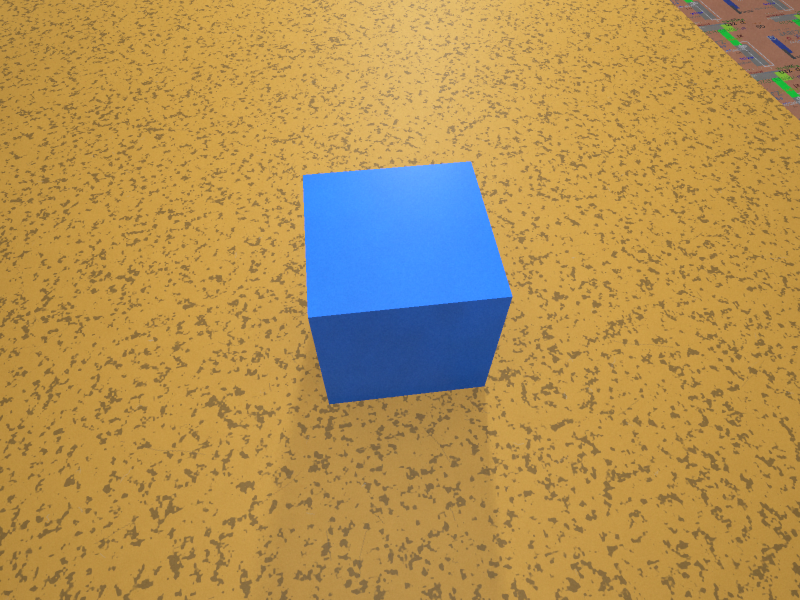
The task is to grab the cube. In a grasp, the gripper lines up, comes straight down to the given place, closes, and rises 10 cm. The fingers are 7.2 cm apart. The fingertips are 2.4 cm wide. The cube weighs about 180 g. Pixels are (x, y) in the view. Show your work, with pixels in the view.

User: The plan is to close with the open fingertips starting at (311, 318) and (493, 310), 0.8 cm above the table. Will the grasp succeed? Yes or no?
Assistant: Way in: clear.
The fingers overlap it by 5.1 cm from their tips.
Width at the pads: 5.9 cm
Once gripped, the pads press on it head-on.
Weight: about 180 g
Center of mass: (398, 286), 0.2 cm horizontally from the middle of where it's gripped
The pads can hold that.
Answer: Yes
